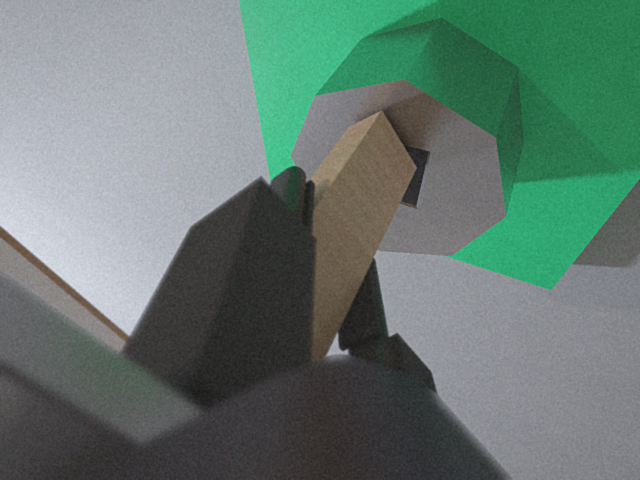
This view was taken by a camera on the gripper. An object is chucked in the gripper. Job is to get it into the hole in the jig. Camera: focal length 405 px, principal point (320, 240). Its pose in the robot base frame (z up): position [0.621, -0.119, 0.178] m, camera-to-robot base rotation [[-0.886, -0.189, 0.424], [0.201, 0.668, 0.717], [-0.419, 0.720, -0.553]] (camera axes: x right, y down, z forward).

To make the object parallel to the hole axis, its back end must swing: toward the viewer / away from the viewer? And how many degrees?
away, 4°

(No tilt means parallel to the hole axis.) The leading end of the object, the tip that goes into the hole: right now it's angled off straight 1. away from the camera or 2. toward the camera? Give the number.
1

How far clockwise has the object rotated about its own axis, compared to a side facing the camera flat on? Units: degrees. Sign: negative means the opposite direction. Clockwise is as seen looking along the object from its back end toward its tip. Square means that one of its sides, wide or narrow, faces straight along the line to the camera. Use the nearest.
+31

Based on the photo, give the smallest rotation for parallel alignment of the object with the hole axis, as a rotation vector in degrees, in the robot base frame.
[-4, 1, 0]

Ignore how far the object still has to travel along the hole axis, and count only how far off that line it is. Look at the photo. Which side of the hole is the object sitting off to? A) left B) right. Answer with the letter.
A

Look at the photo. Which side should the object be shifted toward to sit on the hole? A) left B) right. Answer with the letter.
B

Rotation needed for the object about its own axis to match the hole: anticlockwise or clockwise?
clockwise

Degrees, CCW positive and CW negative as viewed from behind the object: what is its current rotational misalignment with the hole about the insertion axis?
39°

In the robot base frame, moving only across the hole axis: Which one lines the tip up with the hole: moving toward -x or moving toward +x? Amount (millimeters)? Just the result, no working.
-x, 4.0 mm

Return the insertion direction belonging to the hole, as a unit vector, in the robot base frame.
[0.00, 0.00, -1.00]

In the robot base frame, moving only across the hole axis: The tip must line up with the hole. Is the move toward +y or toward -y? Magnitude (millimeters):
+y, 14.2 mm

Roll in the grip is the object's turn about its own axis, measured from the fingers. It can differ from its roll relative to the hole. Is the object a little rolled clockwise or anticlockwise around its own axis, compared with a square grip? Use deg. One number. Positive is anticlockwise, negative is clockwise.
0

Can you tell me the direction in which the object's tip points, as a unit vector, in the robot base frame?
[0.02, 0.07, -1.00]

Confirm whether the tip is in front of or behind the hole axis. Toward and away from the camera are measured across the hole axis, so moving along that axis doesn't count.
in front

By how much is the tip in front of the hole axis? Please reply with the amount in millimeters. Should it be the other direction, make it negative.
+11.0

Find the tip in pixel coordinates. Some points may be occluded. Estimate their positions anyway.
(384, 145)

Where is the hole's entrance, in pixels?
(398, 175)

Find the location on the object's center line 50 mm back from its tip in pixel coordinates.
(325, 241)

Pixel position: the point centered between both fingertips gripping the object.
(326, 225)

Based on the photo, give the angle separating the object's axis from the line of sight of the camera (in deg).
37°

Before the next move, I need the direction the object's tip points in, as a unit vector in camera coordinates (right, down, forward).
[0.42, -0.67, 0.61]

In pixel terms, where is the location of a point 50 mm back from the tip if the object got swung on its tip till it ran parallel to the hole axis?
(325, 250)

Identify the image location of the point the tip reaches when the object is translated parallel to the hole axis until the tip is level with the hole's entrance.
(385, 142)
